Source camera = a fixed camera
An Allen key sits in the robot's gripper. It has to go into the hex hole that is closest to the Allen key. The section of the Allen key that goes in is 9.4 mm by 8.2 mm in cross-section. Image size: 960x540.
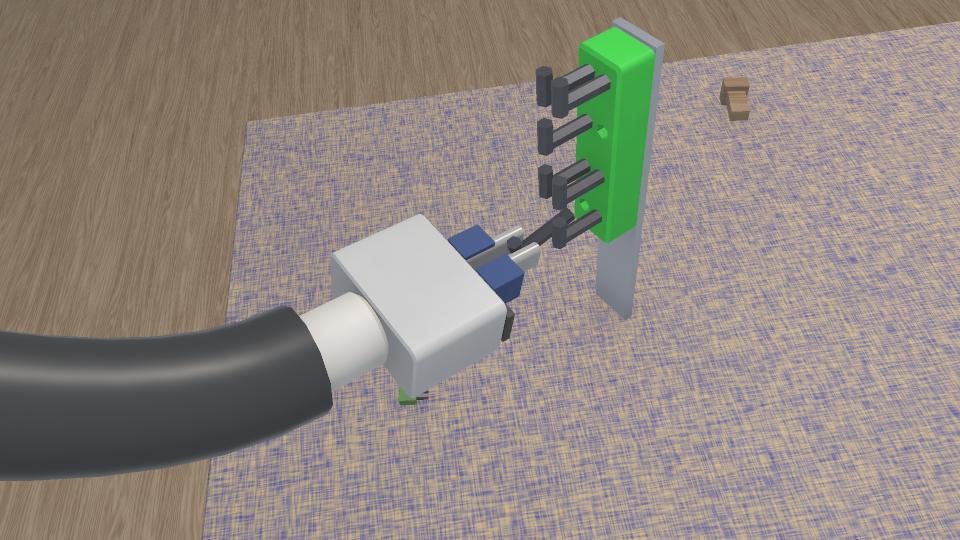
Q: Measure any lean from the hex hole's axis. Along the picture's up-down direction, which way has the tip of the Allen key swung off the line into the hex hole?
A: Upward
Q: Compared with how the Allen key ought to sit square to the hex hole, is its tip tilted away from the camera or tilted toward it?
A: Toward it
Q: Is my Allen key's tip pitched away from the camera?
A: No.
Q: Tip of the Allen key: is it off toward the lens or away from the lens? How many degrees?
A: Toward the lens, 15°
